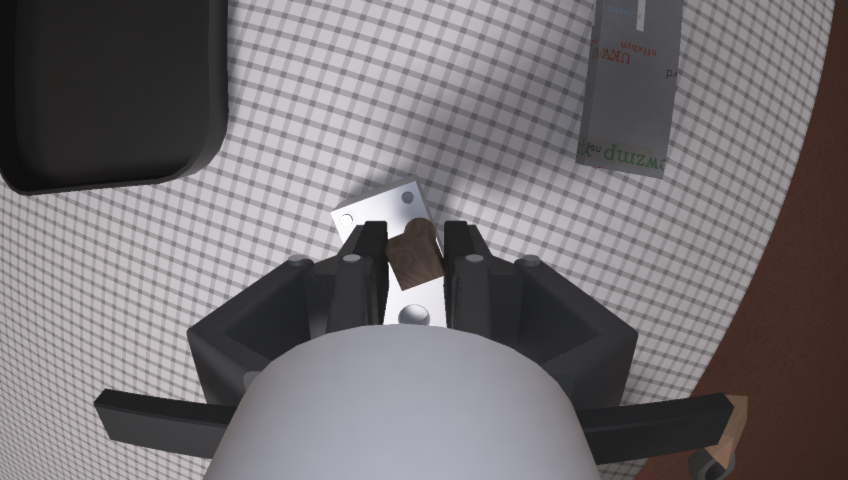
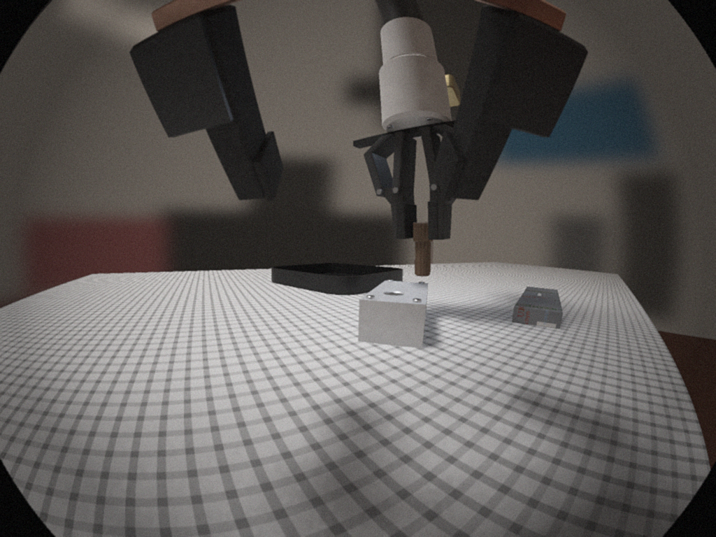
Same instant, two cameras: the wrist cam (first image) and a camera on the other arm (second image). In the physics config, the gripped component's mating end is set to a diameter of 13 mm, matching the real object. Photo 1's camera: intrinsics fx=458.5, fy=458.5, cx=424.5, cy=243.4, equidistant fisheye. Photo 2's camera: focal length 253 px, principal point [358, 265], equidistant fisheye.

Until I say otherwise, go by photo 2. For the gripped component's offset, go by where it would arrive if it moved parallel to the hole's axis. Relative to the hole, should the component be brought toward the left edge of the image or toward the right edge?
It should be brought toward the left edge.
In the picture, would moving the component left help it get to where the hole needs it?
Yes
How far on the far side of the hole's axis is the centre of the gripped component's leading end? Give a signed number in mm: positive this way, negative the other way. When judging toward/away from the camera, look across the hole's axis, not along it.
37.9
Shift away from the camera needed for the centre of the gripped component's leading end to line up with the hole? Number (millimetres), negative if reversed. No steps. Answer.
-37.9
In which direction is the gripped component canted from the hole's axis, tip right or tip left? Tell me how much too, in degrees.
right, 1.7°
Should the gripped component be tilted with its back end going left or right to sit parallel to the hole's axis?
right
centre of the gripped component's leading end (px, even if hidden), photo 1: [420, 232]
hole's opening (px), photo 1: [414, 319]
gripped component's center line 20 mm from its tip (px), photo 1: [417, 245]
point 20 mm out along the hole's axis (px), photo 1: [413, 339]
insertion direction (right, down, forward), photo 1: [0.00, -0.27, 0.96]
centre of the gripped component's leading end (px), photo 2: [422, 275]
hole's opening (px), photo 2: [393, 293]
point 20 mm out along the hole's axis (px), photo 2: [395, 263]
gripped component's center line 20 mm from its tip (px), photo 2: [422, 251]
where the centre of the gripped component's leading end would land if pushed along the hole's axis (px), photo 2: [421, 286]
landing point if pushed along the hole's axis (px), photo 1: [420, 227]
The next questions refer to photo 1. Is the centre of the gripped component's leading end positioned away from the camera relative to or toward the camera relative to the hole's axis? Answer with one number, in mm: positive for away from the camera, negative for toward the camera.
-43.0
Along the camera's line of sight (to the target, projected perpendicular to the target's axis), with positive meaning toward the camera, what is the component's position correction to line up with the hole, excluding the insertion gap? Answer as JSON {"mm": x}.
{"mm": -43.0}
